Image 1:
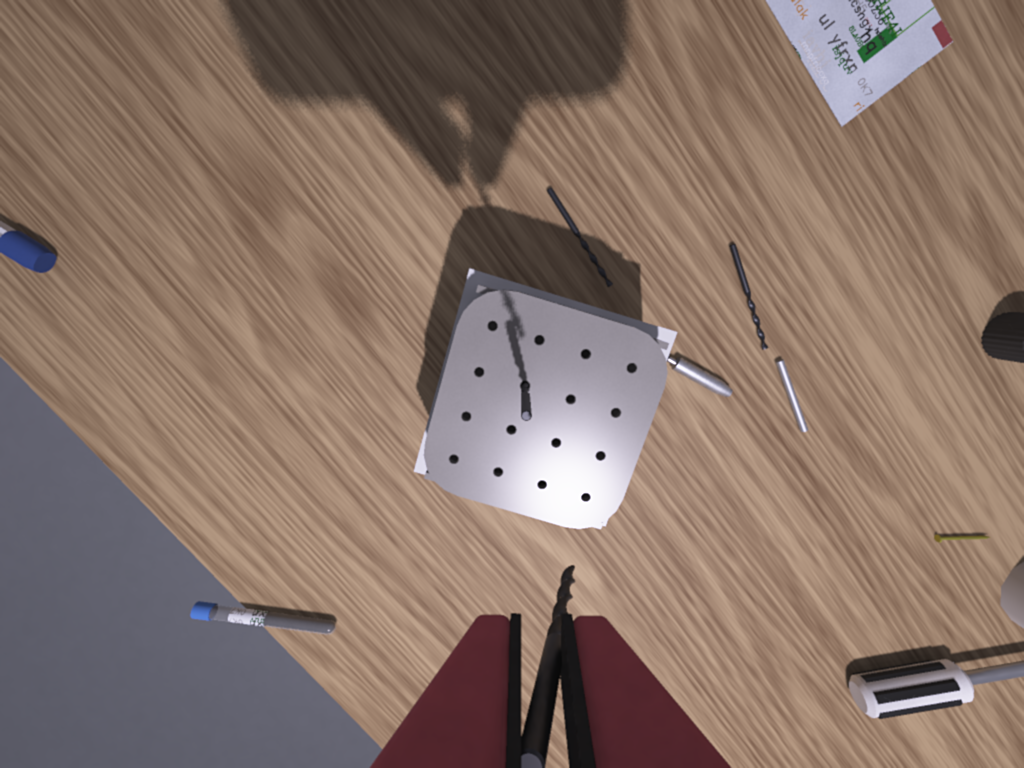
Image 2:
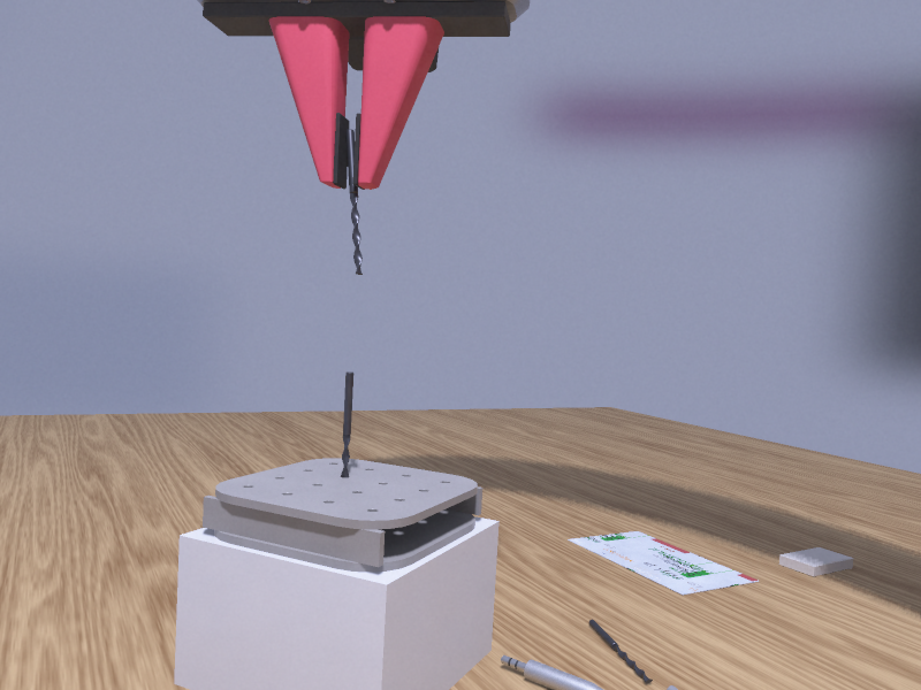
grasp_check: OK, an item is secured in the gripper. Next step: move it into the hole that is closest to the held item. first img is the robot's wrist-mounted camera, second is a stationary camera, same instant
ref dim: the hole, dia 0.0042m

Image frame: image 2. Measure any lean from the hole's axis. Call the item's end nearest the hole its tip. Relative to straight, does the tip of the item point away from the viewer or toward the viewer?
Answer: toward
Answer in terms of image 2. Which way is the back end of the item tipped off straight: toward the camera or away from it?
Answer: The back end is tipped away from the camera.
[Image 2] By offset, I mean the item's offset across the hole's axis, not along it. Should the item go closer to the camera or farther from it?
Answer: Farther
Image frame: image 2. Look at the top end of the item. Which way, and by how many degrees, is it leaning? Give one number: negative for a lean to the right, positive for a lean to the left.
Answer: +6°
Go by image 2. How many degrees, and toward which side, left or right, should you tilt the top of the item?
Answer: 6 degrees, right
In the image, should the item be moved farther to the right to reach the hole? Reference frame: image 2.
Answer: Yes
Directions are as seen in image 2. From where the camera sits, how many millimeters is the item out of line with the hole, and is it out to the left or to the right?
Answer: 3.7 mm, to the left
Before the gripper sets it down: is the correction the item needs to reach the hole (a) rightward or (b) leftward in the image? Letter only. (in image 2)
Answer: a
